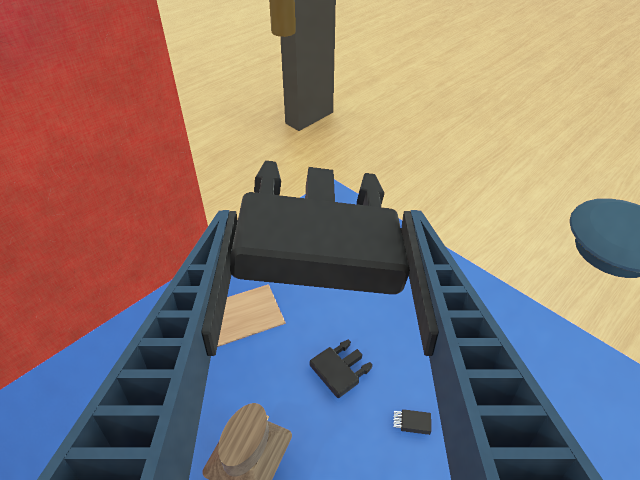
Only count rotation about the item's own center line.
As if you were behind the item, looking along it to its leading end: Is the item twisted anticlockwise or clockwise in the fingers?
Clockwise
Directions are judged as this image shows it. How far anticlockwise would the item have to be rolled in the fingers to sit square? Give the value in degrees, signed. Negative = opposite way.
+8
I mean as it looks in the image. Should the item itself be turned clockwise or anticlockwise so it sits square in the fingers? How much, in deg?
8° anticlockwise
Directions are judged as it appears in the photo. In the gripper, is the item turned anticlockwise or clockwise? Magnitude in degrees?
8° clockwise
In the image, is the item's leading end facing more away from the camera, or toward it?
Away
